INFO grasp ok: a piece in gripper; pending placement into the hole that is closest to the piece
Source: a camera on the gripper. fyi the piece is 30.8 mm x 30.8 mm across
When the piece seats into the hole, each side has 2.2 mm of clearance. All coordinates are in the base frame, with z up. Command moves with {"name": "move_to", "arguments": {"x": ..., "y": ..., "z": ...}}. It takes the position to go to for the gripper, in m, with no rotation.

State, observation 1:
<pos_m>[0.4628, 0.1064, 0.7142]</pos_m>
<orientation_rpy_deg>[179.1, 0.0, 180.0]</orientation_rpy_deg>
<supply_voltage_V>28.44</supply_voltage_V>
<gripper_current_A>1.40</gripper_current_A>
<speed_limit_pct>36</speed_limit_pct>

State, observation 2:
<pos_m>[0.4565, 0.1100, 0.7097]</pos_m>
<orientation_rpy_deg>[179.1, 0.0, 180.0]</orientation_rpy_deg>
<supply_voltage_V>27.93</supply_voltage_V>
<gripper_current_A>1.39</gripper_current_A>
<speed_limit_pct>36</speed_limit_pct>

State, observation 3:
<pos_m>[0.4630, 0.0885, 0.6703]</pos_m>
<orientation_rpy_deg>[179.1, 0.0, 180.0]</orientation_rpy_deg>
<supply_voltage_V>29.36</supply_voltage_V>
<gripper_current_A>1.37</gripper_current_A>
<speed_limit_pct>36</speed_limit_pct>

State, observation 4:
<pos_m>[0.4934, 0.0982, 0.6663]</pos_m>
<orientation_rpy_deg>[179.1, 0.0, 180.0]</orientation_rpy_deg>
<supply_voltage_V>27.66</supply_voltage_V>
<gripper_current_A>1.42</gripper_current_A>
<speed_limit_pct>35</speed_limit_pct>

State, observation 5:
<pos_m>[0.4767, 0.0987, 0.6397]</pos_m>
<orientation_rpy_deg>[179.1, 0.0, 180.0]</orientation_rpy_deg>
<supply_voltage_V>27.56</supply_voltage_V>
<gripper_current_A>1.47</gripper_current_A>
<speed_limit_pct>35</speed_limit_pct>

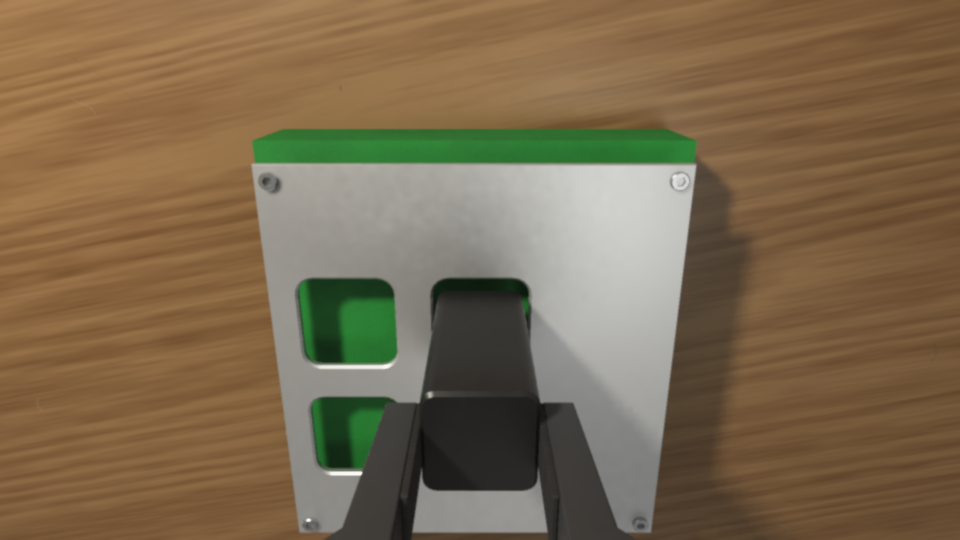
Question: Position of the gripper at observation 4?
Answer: [0.4934, 0.0982, 0.6663]
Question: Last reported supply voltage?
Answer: 27.56 V
